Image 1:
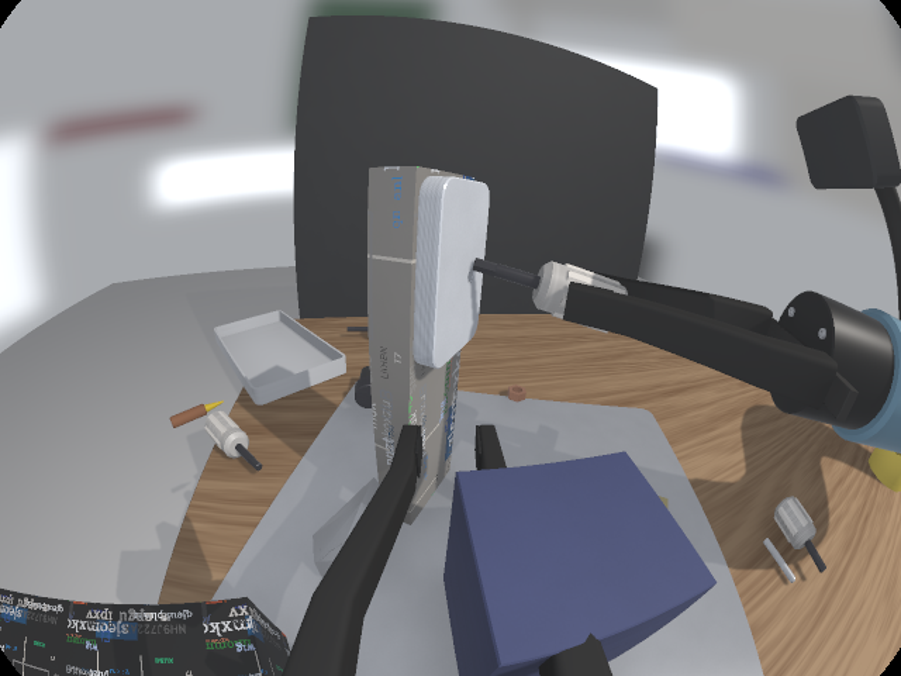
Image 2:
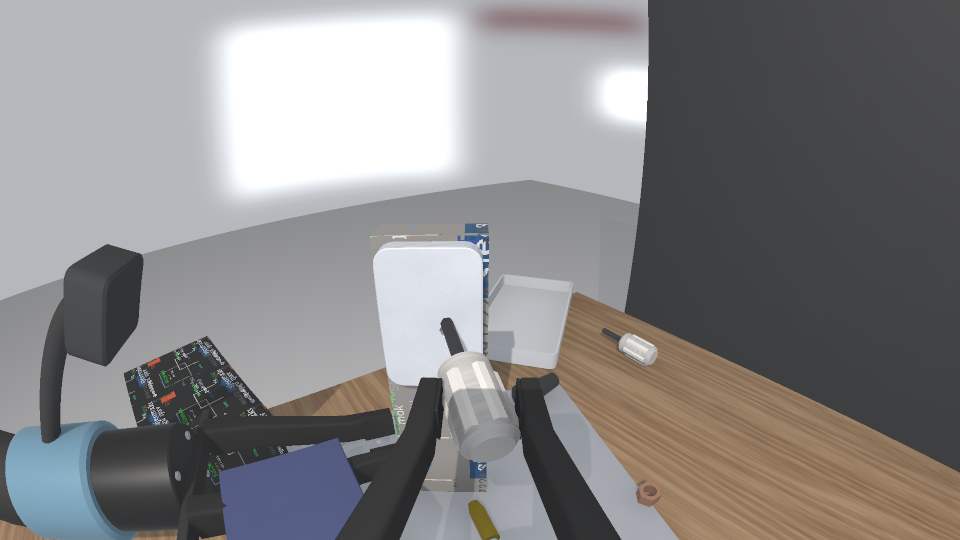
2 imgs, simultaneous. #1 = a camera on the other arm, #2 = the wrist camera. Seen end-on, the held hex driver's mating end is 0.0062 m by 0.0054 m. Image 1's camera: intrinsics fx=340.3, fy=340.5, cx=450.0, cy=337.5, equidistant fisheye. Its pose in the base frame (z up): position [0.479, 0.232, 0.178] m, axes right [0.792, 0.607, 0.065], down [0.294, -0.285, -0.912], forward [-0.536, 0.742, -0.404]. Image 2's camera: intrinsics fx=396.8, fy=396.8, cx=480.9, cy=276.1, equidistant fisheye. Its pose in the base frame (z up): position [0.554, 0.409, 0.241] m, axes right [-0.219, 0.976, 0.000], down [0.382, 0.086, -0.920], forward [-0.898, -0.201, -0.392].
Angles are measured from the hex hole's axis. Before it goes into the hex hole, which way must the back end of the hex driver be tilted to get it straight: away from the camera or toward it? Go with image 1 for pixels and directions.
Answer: The back end must be tilted 19° toward the camera.
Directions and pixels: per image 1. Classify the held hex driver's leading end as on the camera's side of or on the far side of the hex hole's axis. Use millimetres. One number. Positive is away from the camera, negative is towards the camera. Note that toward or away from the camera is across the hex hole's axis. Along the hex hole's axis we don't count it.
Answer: -0.9
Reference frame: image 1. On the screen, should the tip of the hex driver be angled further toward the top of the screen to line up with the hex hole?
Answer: No
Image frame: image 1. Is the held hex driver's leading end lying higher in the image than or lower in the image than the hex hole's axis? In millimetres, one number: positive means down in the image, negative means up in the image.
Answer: -5.5
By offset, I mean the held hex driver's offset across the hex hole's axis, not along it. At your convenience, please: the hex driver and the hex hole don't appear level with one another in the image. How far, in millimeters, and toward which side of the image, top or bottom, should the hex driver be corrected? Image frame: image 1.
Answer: Toward the bottom, 5.5 mm
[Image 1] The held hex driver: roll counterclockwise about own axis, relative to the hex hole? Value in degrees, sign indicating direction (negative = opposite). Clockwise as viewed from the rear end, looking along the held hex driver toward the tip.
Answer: 0
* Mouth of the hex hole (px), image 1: (470, 275)
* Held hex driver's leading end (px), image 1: (473, 263)
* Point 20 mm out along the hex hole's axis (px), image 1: (513, 283)
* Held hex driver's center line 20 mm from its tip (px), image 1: (517, 276)
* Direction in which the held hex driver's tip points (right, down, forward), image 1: [-0.96, -0.28, 0.03]
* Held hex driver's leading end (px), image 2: (446, 321)
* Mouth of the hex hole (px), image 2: (446, 330)
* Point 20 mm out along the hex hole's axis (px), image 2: (442, 354)
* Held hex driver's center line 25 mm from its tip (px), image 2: (459, 357)
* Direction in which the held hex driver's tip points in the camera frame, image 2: [-0.28, -0.53, 0.80]
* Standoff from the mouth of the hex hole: 0.9 mm
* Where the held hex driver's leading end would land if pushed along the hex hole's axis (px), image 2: (446, 320)
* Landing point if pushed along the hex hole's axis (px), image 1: (471, 263)
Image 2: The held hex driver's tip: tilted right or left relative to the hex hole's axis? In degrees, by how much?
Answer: 18° left
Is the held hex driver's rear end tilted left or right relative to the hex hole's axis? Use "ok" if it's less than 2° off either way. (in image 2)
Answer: Right
